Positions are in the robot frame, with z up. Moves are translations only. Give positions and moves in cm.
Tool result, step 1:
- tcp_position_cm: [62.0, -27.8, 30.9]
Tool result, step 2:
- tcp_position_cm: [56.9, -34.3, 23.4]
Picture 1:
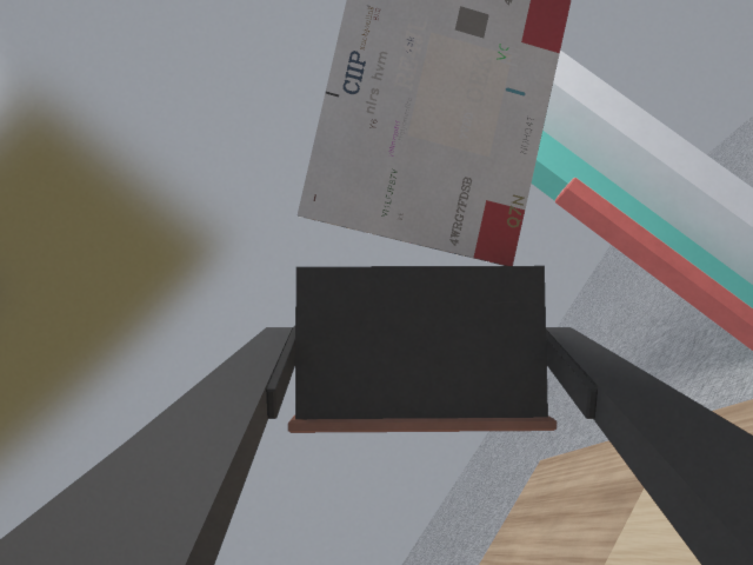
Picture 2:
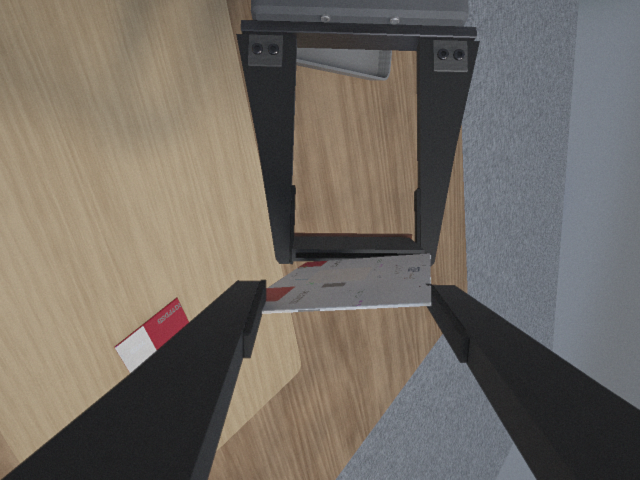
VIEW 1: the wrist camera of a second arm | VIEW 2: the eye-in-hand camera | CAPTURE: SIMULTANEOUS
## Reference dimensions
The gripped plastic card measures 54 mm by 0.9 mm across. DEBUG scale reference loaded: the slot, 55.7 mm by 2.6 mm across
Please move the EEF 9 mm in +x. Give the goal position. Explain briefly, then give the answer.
Now at [56.9, -34.3, 23.4]
Move by [0.9, 0.0, 0.0]
x: 56.9 + 0.9 = 57.8
y: -34.3 + 0.0 = -34.3
z: 23.4 + 0.0 = 23.4
Answer: [57.8, -34.3, 23.4]
